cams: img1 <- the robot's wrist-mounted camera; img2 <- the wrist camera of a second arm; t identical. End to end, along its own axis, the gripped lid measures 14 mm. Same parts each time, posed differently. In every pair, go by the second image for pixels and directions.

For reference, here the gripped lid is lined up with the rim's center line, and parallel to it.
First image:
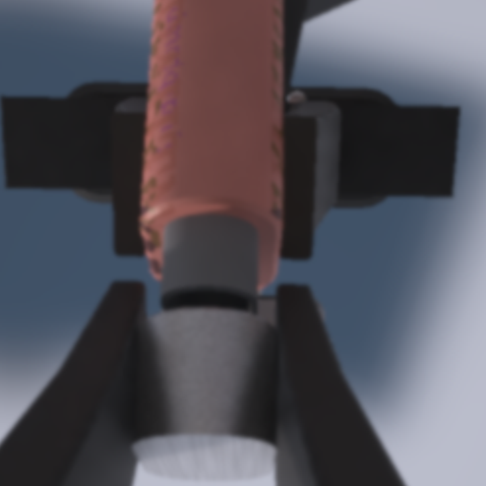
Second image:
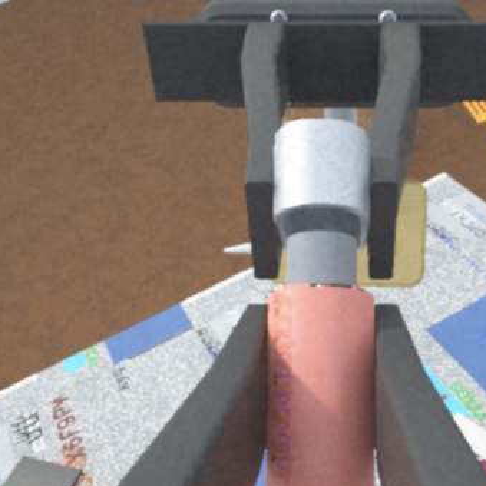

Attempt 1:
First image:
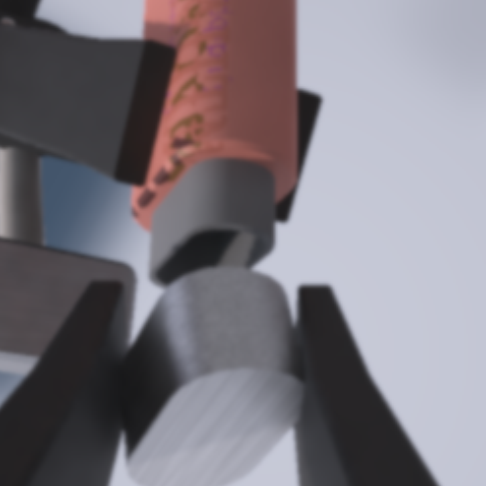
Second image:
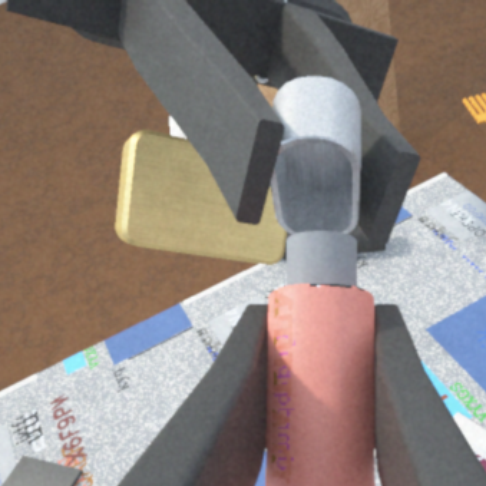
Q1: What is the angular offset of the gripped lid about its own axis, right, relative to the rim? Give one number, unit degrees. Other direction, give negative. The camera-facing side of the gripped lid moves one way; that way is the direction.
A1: -1
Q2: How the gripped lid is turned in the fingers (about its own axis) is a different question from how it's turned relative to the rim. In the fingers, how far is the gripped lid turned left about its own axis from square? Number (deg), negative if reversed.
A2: 25
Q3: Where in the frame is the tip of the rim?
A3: [323, 252]
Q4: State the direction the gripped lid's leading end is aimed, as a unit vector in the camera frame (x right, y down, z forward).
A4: [-0.01, 0.89, -0.46]
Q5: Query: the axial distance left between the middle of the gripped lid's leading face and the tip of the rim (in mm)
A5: 11.1 mm

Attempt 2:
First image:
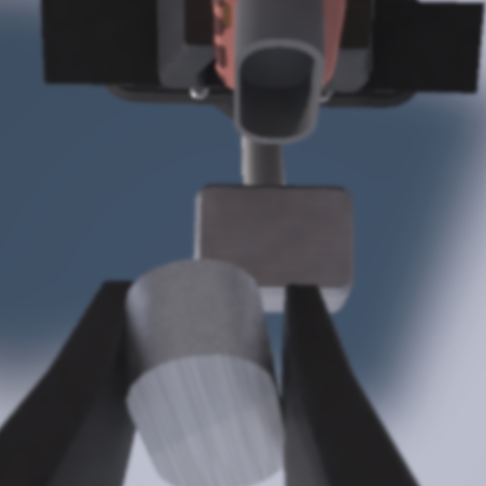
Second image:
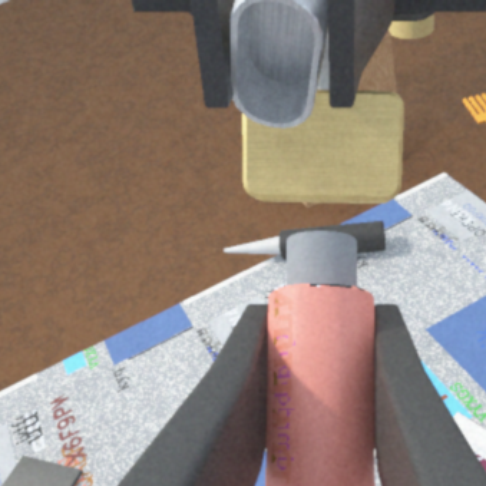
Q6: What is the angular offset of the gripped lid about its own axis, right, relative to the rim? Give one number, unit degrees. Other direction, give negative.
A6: 8
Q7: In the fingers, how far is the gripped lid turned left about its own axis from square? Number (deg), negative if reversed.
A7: -9
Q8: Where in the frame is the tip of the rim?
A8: [323, 252]
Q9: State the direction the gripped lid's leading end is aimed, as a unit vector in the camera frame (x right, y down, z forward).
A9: [-0.11, 0.87, -0.49]
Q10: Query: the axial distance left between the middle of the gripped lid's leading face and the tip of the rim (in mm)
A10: 32.5 mm

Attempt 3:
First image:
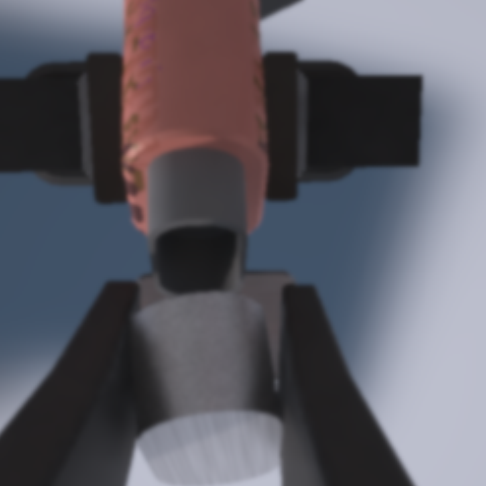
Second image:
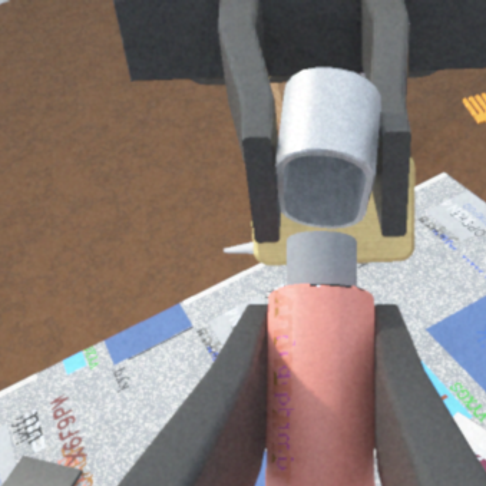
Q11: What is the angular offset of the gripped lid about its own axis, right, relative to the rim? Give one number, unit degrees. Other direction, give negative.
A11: 5
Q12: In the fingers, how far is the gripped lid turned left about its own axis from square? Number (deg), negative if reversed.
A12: -4
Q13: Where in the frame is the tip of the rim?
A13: [323, 252]
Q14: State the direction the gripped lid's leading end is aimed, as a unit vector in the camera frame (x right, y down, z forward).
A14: [-0.08, 0.97, -0.24]
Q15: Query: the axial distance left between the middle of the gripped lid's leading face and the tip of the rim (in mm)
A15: 8.5 mm

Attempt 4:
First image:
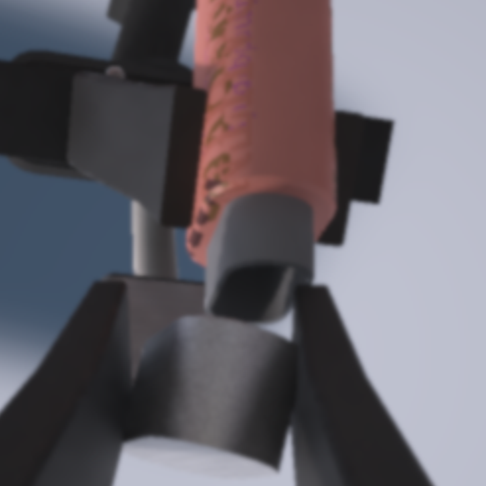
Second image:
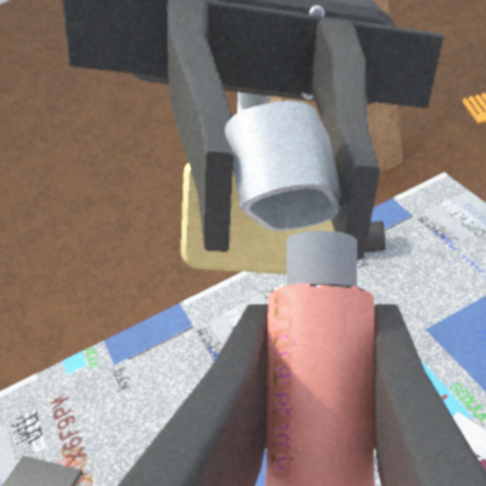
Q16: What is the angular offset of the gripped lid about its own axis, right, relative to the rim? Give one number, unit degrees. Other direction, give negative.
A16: -10
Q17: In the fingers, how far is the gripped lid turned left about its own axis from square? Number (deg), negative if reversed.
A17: 22
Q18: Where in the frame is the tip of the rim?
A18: [323, 252]
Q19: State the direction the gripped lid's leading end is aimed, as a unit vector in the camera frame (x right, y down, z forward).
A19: [0.20, 0.98, -0.05]
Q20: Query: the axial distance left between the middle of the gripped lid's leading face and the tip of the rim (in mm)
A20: 8.5 mm
